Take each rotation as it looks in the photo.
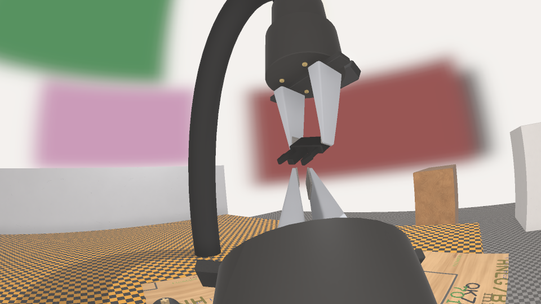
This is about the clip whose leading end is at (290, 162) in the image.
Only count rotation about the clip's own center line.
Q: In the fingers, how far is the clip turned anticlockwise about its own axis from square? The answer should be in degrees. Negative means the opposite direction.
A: -16.1
